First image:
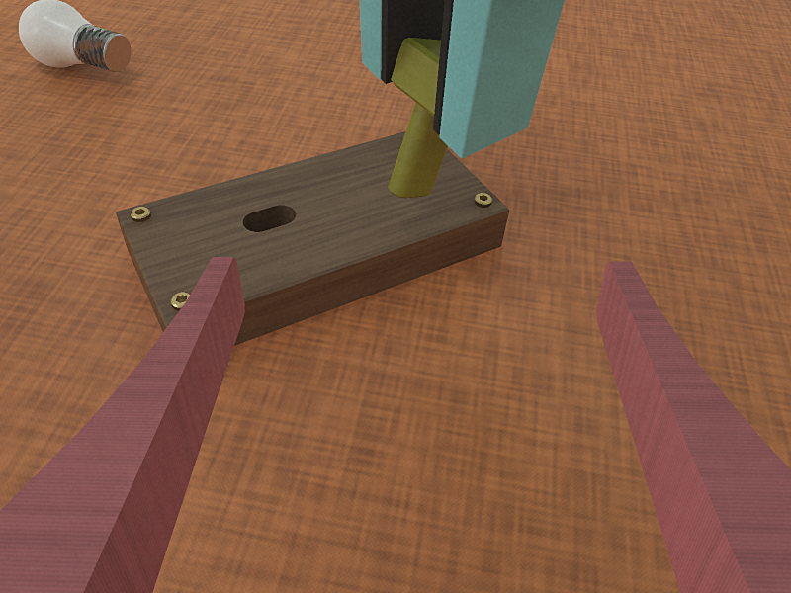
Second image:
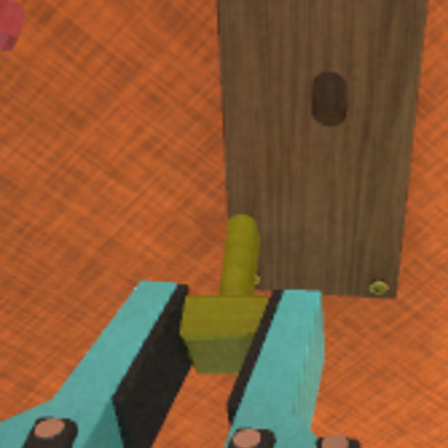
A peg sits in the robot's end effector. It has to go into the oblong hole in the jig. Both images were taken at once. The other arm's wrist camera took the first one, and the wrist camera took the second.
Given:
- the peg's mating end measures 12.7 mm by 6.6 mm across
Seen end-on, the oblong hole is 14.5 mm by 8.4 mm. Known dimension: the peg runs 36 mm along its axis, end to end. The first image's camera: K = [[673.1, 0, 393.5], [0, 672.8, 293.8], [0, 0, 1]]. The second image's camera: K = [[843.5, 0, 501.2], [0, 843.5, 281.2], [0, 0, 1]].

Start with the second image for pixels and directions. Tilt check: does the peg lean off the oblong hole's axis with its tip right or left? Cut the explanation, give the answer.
left
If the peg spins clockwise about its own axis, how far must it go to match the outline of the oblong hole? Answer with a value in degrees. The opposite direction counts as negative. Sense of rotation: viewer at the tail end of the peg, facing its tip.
5
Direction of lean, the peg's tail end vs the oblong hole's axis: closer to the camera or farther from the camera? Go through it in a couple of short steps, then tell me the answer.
If it were straight, the peg would be seen about 37° from end-on
It's seen about 53° from end-on
Its tail end leans 53 - 37 = 16° farther from the camera, so its tip points closer to the camera
=> farther
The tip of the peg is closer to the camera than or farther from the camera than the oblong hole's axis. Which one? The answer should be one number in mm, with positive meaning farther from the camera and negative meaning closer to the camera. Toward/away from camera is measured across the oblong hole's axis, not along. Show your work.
The second image: tip at x=244, y=228, oblong hole at x=329, y=99
The first image: tip at x=408, y=192, oblong hole at x=269, y=218
Let g be the gap along the axis, d the offset away from the second image's camera, and s the offset to the right in the second image
s ≈ -13.1 mm
In the second image it looks 34.6 mm out along the axis: 0.46 g + 0.88 d + 0.06 s = 34.6
In the first image it looks 3.7 mm out along the axis: 0.76 g + 0.1 d + 0.64 s = 3.7
Solving: g = 11.4 mm, d = 34.3 mm
=> 34.3
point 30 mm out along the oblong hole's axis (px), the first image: x=259, y=120
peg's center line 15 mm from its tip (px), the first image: x=427, y=139
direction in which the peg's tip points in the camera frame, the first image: [-0.29, 0.77, 0.57]
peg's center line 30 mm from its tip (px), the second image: x=231, y=333
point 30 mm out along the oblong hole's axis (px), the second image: x=319, y=166
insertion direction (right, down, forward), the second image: [-0.09, -0.63, 0.77]
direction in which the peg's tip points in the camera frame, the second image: [-0.07, -0.83, 0.55]
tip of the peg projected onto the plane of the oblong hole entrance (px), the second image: x=251, y=202
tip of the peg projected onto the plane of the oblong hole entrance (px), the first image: x=406, y=225
